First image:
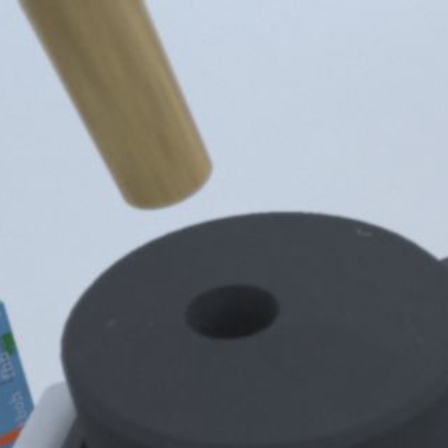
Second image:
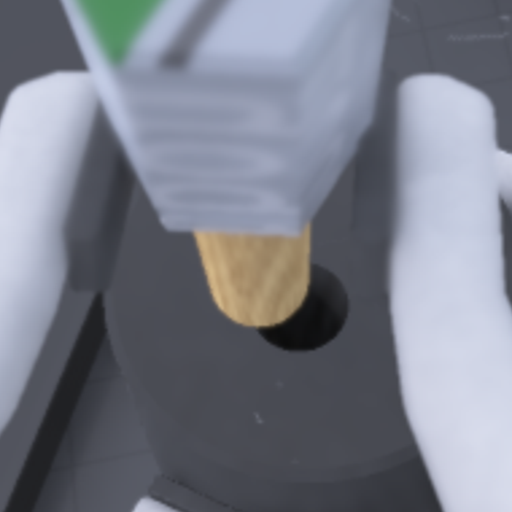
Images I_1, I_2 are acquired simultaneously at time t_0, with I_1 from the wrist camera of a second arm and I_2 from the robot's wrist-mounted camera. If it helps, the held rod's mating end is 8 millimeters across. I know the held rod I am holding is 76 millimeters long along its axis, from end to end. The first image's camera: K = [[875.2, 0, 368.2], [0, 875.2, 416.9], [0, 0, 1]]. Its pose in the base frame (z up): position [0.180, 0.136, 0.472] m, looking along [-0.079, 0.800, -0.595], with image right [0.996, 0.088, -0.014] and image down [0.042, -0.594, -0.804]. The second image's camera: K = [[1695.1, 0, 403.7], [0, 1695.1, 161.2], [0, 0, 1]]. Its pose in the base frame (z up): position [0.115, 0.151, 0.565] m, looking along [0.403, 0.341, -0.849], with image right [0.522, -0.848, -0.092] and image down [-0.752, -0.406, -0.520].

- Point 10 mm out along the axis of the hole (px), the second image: [293, 257]
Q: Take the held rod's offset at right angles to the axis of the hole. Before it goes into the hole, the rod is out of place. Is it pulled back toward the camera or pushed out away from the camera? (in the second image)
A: Pulled back
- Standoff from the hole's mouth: 13 mm
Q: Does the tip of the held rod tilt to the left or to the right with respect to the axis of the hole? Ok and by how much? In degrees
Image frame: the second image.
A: 1° left
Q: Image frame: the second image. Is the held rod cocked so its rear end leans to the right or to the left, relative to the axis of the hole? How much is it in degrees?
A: 1° right
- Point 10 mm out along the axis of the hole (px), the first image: [218, 214]
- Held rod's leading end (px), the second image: [259, 278]
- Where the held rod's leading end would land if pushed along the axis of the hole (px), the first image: [190, 306]
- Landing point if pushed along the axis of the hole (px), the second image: [270, 340]
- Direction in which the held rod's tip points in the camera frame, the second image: [-0.06, 0.25, 0.97]
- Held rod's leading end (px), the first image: [167, 178]
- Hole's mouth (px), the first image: [232, 311]
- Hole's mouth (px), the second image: [299, 306]
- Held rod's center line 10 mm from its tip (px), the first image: [115, 69]
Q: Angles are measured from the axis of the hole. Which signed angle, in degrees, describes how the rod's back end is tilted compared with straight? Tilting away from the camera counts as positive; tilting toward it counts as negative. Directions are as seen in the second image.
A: -15°
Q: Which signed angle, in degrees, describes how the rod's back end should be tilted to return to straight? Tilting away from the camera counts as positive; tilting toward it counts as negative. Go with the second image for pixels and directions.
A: +15°
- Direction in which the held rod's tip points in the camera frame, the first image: [0.21, 0.60, 0.77]
